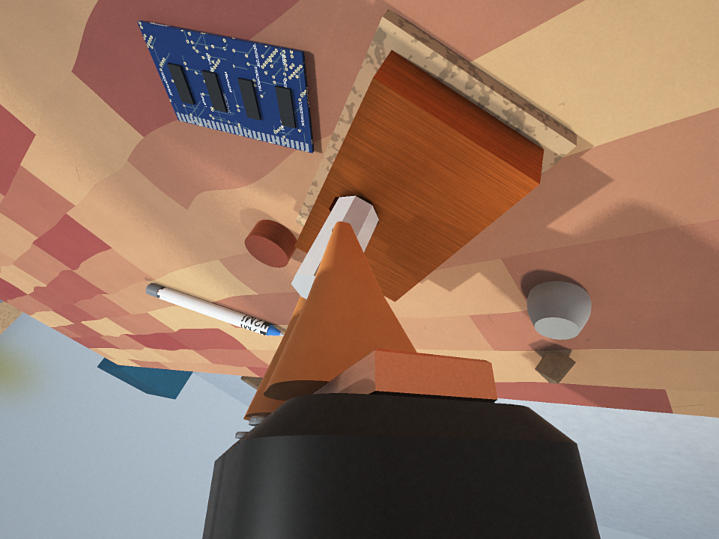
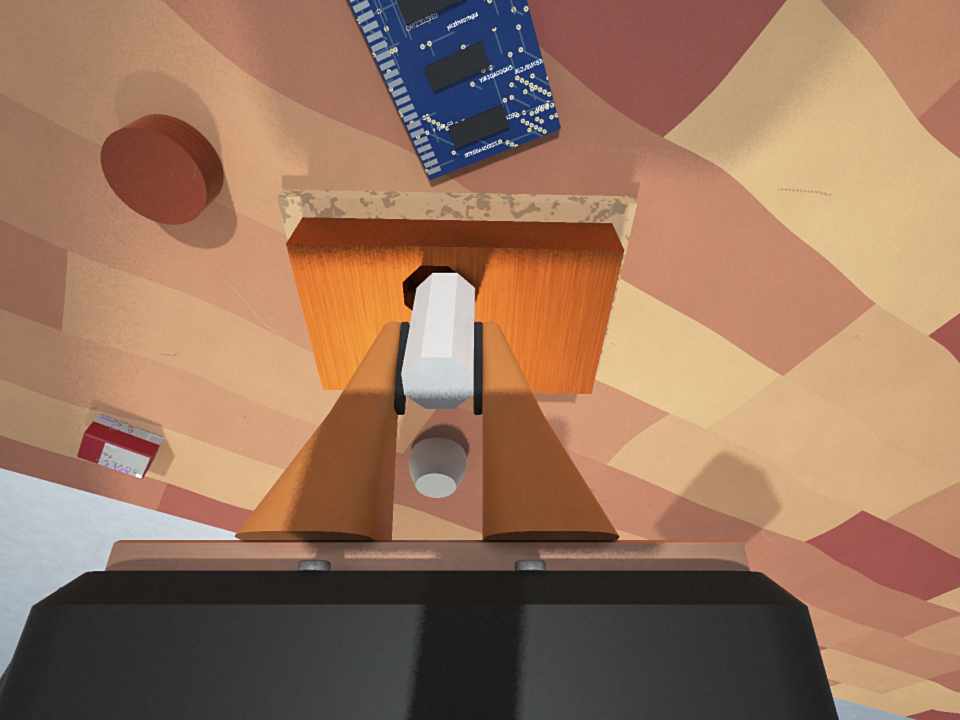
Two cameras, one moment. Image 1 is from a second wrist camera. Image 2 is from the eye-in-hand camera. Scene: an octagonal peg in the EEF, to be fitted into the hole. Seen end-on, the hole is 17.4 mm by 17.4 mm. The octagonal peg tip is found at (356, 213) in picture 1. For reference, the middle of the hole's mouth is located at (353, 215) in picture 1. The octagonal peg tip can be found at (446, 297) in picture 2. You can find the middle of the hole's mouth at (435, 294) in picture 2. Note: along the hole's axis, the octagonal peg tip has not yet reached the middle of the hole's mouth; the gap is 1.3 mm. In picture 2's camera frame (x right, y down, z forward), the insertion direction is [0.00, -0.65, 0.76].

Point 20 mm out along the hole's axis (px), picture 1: (332, 257)
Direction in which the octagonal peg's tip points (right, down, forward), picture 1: [0.34, -0.76, 0.55]
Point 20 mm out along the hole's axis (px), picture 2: (430, 340)
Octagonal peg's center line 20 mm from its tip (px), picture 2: (441, 344)
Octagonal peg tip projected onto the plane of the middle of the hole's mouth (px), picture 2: (446, 295)
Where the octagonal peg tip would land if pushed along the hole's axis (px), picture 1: (357, 211)
